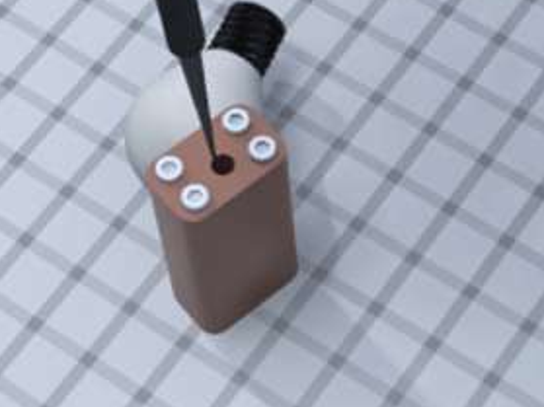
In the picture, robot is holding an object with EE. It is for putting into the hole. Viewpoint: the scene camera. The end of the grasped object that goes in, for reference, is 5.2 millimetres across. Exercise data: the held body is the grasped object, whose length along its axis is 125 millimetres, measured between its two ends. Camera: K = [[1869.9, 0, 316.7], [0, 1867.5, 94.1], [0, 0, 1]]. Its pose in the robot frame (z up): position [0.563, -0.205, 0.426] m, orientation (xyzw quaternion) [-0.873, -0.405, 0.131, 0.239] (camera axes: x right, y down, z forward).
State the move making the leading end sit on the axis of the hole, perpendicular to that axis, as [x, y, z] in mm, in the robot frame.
[-0.5, 2.2, 0.0]

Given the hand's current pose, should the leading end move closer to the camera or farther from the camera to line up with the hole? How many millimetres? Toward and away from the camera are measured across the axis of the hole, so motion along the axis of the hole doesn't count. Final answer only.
1.6 mm farther

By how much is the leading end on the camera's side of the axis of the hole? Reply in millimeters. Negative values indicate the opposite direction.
1.6

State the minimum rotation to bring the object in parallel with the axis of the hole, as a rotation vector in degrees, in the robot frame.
[-2, 1, 0]

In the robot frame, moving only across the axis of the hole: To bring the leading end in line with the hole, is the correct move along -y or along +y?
+y

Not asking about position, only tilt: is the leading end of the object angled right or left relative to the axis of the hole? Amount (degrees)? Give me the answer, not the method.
2° right

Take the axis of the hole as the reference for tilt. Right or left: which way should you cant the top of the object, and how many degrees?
Right, 2 degrees

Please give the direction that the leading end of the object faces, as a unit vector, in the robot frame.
[0.01, 0.04, -1.00]

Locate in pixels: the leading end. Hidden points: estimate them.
[214, 157]

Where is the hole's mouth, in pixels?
[222, 164]

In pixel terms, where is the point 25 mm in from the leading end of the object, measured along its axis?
[200, 100]

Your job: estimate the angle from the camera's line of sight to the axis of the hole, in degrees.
30

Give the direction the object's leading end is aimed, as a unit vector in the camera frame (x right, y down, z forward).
[0.07, 0.51, 0.86]

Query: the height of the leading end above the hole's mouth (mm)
6.7

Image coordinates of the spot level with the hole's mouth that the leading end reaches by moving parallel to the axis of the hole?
[216, 171]
